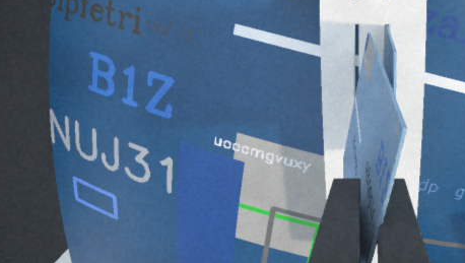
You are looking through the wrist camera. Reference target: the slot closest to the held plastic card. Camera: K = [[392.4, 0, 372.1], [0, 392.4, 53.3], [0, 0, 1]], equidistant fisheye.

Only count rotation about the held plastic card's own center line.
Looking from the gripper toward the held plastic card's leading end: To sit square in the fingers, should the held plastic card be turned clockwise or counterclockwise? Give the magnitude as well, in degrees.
counterclockwise, 11.0 degrees

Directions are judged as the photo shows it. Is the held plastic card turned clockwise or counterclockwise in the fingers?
clockwise

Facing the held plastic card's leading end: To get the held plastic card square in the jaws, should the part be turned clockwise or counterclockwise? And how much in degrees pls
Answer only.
clockwise, 11.0 degrees
